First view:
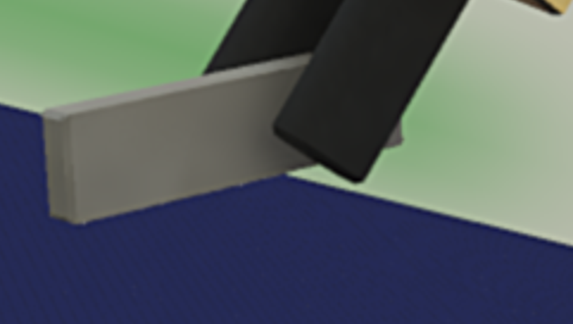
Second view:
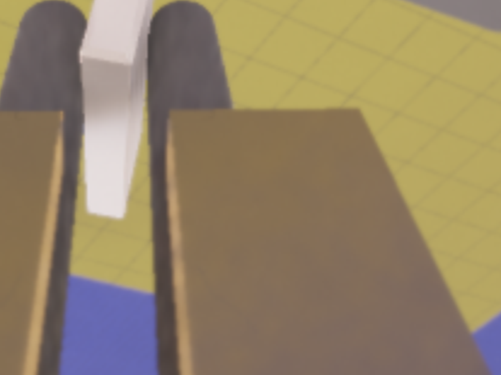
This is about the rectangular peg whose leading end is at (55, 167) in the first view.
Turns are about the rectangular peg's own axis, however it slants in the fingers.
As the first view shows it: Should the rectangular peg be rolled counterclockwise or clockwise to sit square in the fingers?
Clockwise

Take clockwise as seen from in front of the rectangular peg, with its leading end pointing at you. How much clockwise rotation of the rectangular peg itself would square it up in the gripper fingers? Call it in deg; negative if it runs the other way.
11

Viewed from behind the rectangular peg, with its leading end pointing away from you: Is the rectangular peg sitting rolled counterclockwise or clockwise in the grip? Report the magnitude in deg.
Clockwise, 11 degrees

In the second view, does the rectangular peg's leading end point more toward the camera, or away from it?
Away
